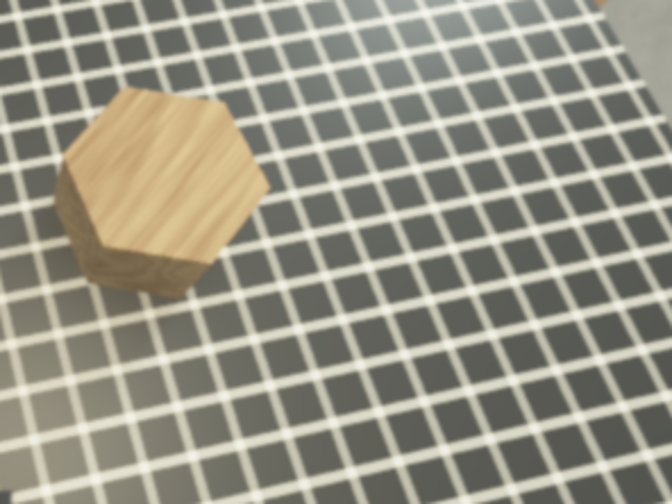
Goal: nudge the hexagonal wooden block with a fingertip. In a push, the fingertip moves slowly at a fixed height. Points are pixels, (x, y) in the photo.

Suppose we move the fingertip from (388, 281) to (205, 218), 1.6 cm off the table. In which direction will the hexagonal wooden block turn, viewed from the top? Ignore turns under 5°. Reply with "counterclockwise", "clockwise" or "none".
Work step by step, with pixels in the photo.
In the photo, it goes mostly left.
The center of mass is at (153, 195).
The push's line passes through the center of mass.
Pushing left, through the center of mass, slides it with almost no turn.
Answer: none
